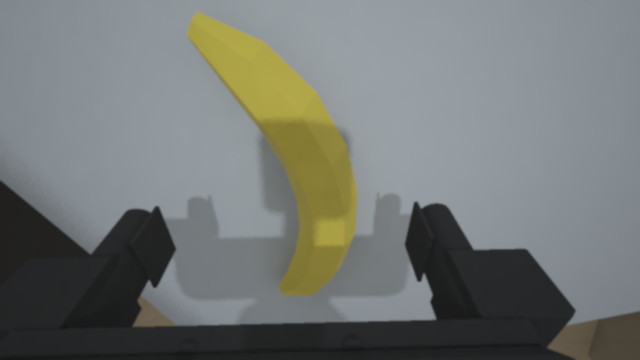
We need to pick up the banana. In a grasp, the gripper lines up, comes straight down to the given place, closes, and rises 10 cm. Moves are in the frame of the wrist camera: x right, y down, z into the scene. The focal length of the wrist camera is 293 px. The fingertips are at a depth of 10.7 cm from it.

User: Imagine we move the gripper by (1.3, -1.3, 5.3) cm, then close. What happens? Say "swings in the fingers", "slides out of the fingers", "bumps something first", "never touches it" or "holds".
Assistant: holds

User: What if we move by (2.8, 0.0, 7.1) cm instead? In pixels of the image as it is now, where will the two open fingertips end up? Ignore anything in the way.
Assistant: (275, 209) and (419, 206)

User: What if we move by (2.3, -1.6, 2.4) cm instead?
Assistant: (248, 182) and (444, 179)

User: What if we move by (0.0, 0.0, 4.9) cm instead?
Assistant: (216, 213) and (380, 210)
